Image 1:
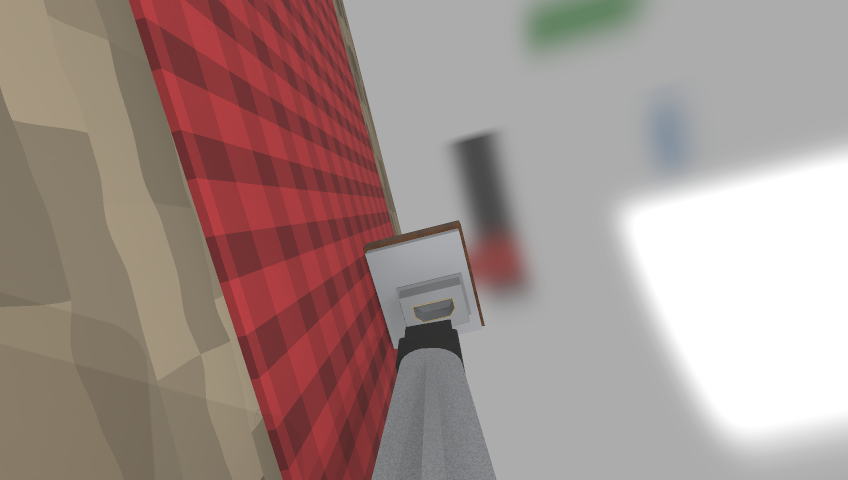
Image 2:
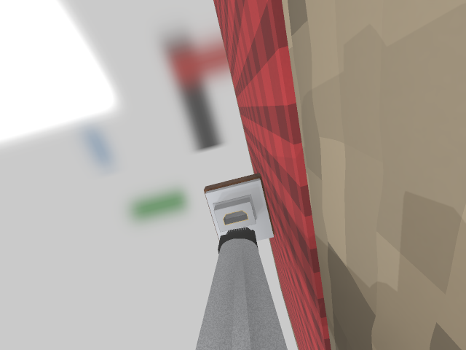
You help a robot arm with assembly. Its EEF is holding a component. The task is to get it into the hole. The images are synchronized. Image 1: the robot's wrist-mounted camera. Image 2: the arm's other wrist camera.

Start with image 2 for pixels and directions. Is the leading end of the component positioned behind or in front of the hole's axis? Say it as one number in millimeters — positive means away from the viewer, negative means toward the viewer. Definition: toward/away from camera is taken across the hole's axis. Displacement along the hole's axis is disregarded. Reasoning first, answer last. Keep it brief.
Image 2: tip at (238, 233), hole at (235, 217)
Image 1: tip at (429, 331), hole at (434, 310)
Let g be the gap along the axis, d the offset away from image 2's camera, and s the offset to the right in image 2
s ≈ 2.8 mm
In image 2 it looks 13.3 mm out along the axis: 0.42 g + 0.91 d - 0.02 s = 13.3
In image 1 it looks 9.6 mm out along the axis: 0.42 g - 0.91 d - 0.02 s = 9.6
Solving: g = 27.4 mm, d = 2.0 mm
Answer: 2.0
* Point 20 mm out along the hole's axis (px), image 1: (435, 327)
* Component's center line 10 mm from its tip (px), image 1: (430, 343)
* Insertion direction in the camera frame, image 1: [0.02, -0.22, 0.98]
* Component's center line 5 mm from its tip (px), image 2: (238, 236)
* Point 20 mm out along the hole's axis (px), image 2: (235, 227)
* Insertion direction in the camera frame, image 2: [0.00, -0.22, 0.98]
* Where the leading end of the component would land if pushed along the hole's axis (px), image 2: (238, 219)
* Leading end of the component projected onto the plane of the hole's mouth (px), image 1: (429, 307)
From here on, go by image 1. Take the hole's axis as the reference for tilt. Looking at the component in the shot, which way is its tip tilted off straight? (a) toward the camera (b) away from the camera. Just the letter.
a
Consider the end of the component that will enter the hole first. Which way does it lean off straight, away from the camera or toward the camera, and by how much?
Toward the camera, 4°
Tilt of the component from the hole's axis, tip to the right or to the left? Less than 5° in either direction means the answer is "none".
none
